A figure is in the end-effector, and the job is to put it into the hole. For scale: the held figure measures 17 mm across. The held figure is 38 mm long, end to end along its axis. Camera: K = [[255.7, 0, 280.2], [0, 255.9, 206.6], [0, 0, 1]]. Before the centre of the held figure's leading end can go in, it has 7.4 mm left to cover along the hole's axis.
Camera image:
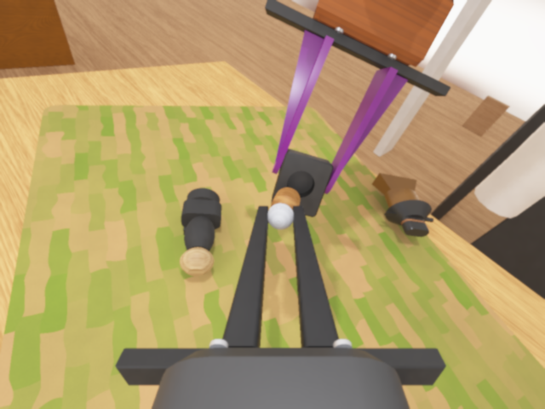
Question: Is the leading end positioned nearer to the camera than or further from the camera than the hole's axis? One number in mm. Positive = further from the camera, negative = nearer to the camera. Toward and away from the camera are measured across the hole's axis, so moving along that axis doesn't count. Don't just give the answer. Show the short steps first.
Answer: Leading end at [287, 199], hole at [300, 184]
Gap along the axis ≈ 7.4 mm
Pushed straight in, it lands at [287, 195]
Its miss has a component of 9.4 px further from the camera
Scale that way ≈ 1.36 px/mm
Offset = 9.4 / 1.36 = 6.9 mm
Answer: 6.9

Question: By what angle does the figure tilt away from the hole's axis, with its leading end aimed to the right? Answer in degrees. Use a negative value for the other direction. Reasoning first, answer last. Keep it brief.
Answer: Leading end at [287, 199]
30 mm back along its center line: [280, 216]
If it were straight, that would be at [288, 216]
The difference has a component of 8.1 px to the left
At about 1.74 px/mm, that's 8.1 / 1.74 = 4.7 mm
Its rear end leans asin(4.7 / 30) = 9° that way, so its leading end points to the right
Answer: 9
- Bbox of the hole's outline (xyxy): [287, 171, 314, 197]
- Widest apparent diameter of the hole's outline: 28 px
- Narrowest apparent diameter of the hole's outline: 26 px
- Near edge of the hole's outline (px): [299, 171]
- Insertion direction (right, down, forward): [0.01, -0.35, 0.94]
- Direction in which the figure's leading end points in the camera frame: [0.16, -0.36, 0.92]
